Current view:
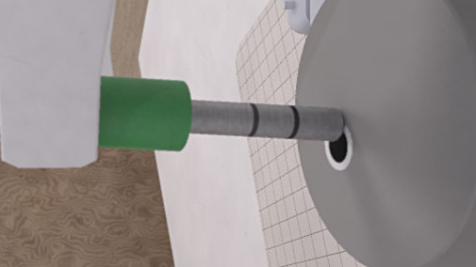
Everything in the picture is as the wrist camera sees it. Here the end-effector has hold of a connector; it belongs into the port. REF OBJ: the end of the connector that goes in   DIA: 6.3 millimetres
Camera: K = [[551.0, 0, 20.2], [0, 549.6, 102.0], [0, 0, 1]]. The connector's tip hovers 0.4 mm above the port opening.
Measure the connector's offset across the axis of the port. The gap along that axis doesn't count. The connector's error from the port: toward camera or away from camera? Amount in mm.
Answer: Toward camera, 1 mm.
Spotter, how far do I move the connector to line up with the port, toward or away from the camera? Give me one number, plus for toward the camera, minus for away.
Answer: -1 mm
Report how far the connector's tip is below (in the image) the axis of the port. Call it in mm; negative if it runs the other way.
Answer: -4
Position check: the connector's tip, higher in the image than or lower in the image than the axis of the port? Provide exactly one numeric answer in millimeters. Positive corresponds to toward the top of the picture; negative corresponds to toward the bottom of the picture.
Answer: 4
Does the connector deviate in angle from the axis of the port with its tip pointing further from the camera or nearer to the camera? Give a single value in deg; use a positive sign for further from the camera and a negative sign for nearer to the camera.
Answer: 4
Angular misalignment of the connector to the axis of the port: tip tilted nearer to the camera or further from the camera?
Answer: further
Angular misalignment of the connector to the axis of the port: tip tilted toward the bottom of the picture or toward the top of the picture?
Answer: down
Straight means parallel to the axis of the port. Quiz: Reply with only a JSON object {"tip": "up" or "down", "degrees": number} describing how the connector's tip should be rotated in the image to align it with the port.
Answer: {"tip": "up", "degrees": 4}
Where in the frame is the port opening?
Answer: [338, 144]
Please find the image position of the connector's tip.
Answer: [337, 124]
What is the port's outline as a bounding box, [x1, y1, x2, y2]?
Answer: [328, 126, 348, 163]
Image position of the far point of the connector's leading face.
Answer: [330, 125]
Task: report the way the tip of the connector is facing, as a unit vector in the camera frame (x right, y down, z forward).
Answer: [1.00, 0.06, 0.04]
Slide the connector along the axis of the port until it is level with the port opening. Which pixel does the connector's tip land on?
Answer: [339, 124]
